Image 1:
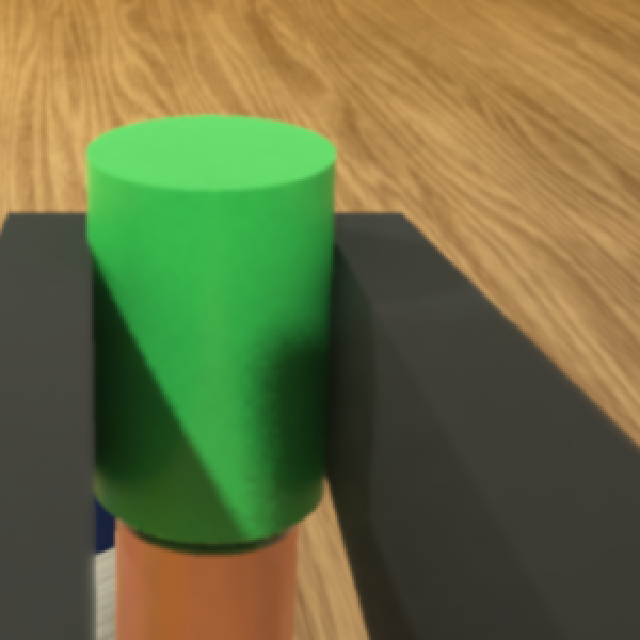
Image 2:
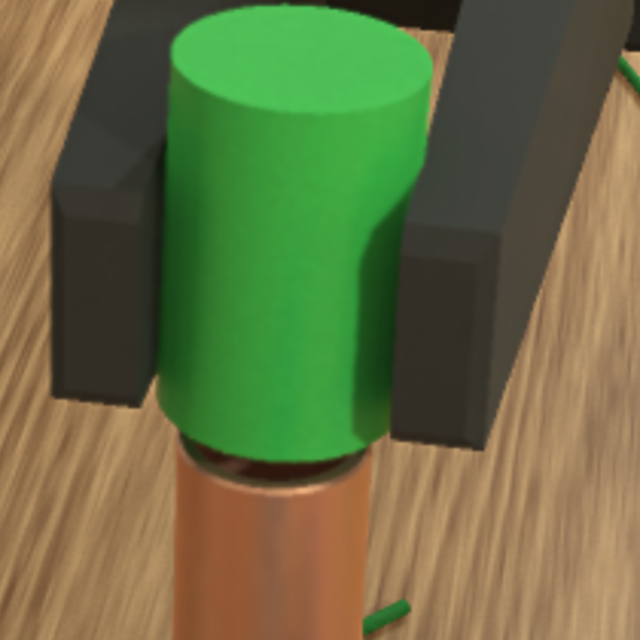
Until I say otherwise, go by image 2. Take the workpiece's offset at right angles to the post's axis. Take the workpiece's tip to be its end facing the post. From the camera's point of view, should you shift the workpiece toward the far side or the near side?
The near side
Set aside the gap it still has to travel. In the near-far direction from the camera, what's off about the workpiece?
It's too far from the camera.
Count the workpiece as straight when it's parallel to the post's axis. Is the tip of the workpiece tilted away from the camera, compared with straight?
No
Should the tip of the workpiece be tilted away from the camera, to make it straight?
Yes
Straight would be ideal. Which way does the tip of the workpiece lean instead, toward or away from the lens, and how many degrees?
Toward the lens, 2°
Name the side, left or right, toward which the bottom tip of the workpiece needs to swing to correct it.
right
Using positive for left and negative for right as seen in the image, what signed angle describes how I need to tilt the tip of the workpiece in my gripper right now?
-2°
